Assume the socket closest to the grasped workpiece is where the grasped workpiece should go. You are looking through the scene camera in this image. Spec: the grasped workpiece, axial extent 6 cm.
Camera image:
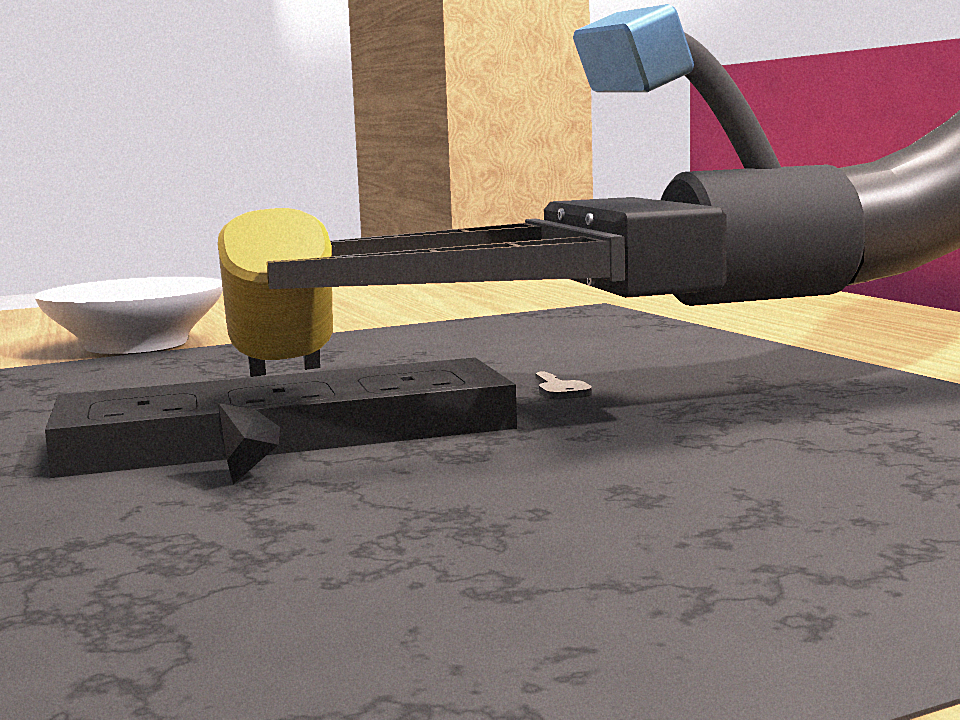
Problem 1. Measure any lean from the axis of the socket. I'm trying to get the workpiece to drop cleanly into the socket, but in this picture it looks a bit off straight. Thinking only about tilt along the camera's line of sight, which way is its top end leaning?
Toward the camera
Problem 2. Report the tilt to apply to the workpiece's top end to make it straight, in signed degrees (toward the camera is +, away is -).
-34°
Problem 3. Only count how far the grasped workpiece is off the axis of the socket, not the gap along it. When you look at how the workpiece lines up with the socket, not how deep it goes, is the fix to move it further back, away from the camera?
No
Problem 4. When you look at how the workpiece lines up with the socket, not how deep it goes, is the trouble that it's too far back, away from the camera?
Yes
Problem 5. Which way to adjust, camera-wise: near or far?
Near.
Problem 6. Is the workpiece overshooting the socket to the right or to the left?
right
